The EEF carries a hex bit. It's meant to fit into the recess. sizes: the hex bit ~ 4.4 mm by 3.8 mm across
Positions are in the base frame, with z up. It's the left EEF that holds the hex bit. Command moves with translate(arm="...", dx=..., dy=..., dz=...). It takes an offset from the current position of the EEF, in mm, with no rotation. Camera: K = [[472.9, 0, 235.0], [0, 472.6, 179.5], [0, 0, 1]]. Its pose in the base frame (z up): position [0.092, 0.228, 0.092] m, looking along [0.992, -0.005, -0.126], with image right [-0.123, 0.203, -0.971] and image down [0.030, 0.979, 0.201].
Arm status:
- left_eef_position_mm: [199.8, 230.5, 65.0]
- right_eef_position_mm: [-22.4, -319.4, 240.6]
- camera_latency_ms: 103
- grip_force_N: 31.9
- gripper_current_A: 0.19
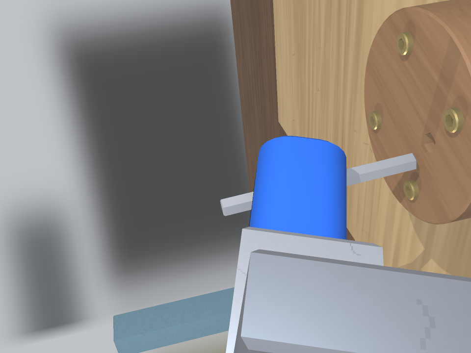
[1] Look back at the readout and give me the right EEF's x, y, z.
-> [-22.4, -319.4, 240.6]
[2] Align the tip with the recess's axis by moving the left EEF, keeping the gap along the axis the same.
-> translate(arm="left", dx=-4.9, dy=-3.4, dz=0.0)
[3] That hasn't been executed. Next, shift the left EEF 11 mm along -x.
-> translate(arm="left", dx=-11.0, dy=0.0, dz=0.0)
